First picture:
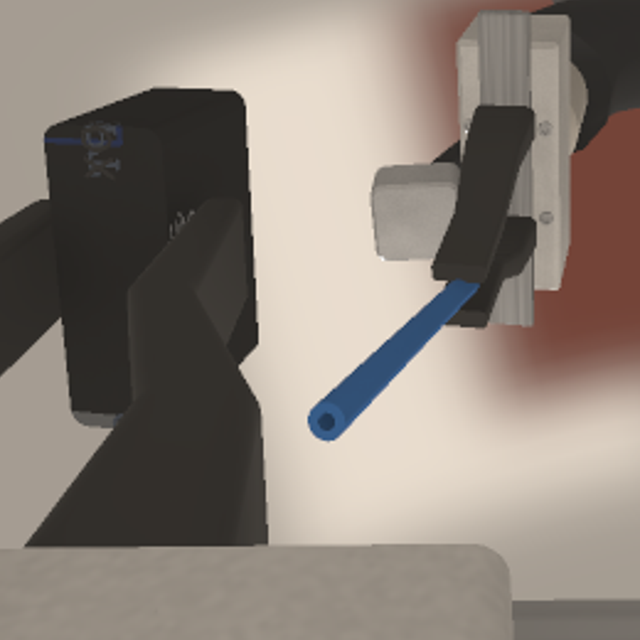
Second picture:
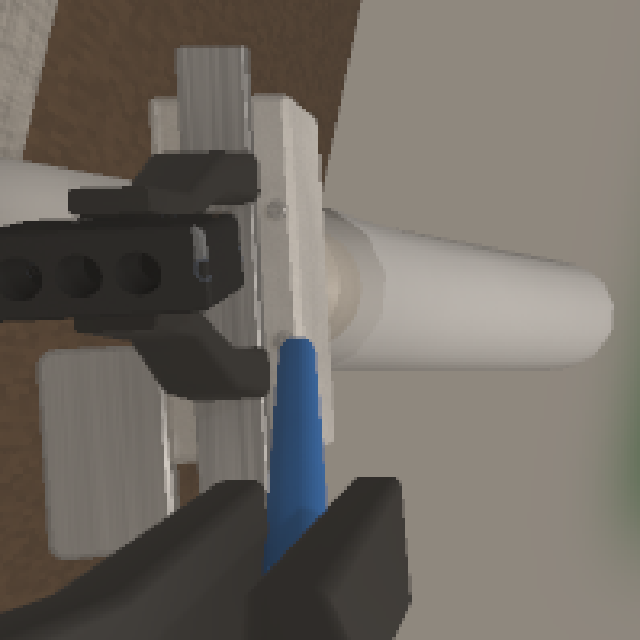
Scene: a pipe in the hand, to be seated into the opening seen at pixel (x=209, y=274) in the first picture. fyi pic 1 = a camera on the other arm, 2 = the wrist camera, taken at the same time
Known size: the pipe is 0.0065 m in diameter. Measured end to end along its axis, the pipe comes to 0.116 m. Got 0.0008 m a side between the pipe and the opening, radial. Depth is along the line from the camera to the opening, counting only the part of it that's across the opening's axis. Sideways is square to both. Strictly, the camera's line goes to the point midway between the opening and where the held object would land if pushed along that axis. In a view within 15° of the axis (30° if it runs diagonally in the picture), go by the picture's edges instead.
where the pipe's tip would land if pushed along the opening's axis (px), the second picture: (305, 346)
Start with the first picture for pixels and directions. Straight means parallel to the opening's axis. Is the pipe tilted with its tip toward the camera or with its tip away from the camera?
It's tilted 8.5° with its tip toward the camera.
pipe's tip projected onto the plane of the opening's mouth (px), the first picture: (310, 446)
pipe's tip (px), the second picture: (297, 354)
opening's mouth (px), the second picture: (138, 273)
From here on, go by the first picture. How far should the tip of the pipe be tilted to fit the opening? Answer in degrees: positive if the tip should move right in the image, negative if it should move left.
+7.1°
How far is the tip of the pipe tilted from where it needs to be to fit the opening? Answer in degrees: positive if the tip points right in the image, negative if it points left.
-7.1°
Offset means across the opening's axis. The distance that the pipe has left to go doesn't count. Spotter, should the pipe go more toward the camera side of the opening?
Yes
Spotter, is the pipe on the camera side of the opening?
No
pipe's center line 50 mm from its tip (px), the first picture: (406, 342)
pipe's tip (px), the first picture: (326, 421)
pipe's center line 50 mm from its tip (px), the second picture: (297, 421)
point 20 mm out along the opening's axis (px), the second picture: (98, 291)
